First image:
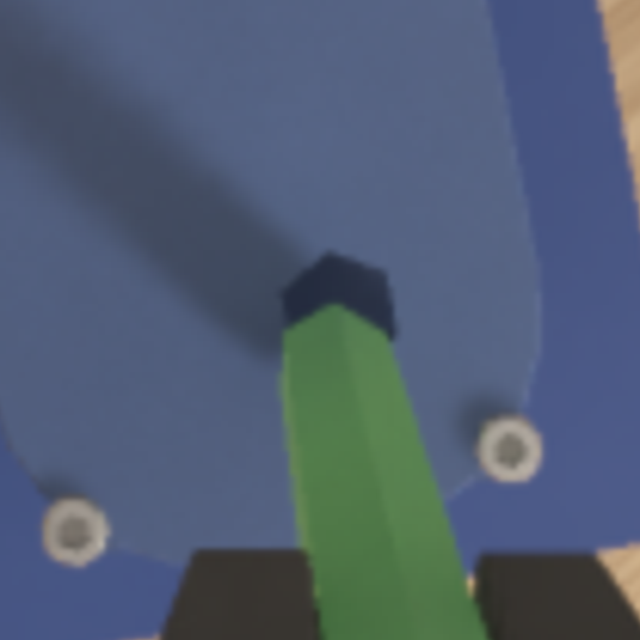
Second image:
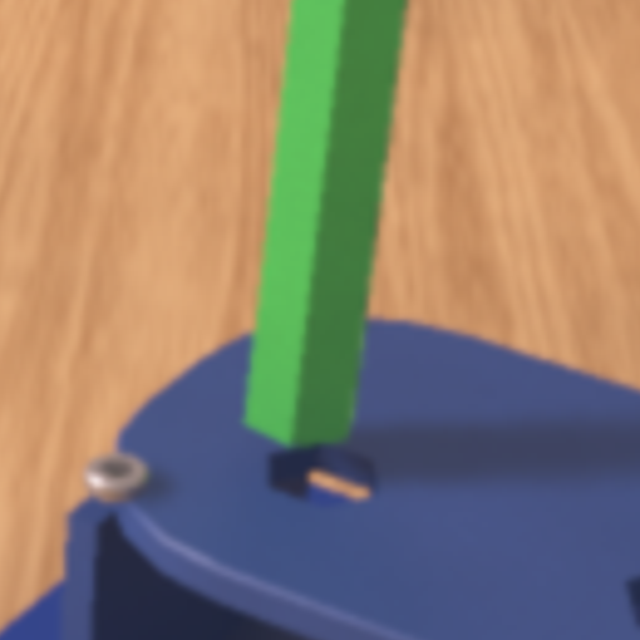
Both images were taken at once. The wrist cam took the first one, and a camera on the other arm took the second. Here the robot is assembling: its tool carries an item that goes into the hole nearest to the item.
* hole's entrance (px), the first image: [339, 313]
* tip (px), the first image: [334, 365]
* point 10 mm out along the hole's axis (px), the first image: [350, 339]
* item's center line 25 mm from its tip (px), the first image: [352, 447]
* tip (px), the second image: [300, 418]
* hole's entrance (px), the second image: [322, 473]
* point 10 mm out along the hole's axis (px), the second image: [332, 373]
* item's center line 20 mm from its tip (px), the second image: [325, 207]
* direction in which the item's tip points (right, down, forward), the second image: [-0.11, 0.94, 0.33]
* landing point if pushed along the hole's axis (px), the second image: [296, 455]
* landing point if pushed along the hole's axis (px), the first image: [330, 354]
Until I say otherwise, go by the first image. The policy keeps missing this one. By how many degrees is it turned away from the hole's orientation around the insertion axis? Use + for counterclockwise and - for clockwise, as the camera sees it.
-11°
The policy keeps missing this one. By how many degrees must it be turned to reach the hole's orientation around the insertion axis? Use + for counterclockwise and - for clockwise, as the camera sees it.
11°
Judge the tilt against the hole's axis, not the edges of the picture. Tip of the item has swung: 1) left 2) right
2
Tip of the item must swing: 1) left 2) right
1
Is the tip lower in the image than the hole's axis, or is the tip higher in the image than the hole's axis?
lower
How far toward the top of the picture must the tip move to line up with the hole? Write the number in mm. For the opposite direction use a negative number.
+3.4
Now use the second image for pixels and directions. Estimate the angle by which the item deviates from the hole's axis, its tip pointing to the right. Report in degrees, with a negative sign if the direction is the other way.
-1
